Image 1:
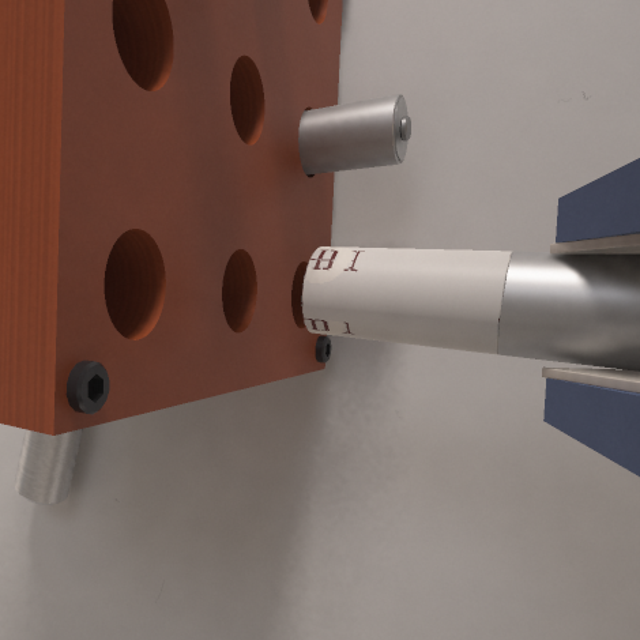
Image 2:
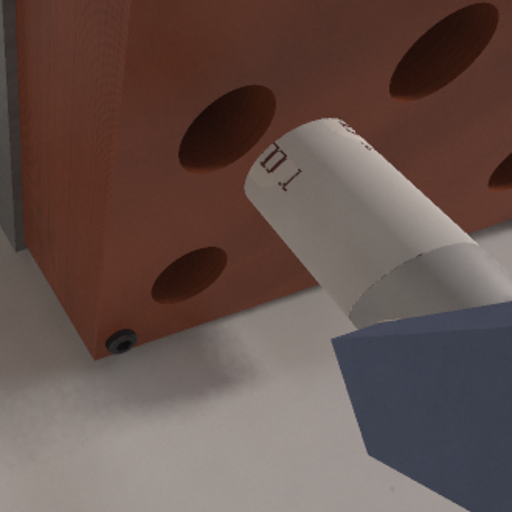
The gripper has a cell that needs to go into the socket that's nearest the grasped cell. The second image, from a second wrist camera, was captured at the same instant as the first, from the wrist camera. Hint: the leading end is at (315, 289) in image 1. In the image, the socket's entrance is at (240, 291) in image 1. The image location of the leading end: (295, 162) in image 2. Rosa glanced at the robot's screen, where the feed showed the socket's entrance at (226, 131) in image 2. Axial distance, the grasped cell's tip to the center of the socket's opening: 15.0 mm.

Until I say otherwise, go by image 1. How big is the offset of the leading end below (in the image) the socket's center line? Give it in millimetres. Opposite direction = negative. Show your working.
Leading end at (315, 289), socket at (240, 291)
Gap along the axis ≈ 15.0 mm
Pushed straight in, it lands at (230, 289)
Its miss has a component of 2.0 px up in the image
Scale that way ≈ 5.4 px/mm
Offset = 2.0 / 5.4 = 0.4 mm
Answer: -0.4

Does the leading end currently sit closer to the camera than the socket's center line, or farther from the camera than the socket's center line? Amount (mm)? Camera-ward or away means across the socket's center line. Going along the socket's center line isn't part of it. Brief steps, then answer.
Image 1: leading end at (315, 289), socket at (240, 291)
Image 2: leading end at (295, 162), socket at (226, 131)
Let g be the gap along the axis, d the offset away from image 1's camera, and s the offset downward in image 1
s ≈ -0.4 mm
In image 1 it looks 11.9 mm out along the axis: 0.92 g + 0.4 d = 11.9
In image 2 it looks -3.1 mm across the axis (down is positive): 0.61 d + 0.79 s = -3.1
Solving: g = 14.9 mm, d = -4.6 mm
Answer: 4.6 mm closer

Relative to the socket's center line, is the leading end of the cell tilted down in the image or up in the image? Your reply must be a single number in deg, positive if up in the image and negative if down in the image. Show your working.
Leading end at (315, 289)
30 mm back along its center line: (550, 306)
If it were straight, that would be at (552, 292)
The difference has a component of 14.4 px down in the image
At about 7.59 px/mm, that's 14.4 / 7.59 = 1.9 mm
Its tail end leans asin(1.9 / 30) = 4° that way, so its leading end points up in the image
Answer: 4
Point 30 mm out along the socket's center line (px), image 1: (426, 293)
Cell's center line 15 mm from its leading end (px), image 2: (361, 232)
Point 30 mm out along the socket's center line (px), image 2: (353, 255)
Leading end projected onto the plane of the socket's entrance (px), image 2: (234, 106)

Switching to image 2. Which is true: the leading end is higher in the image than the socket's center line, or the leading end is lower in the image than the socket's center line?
Higher

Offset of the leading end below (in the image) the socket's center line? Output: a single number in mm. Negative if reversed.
-3.1
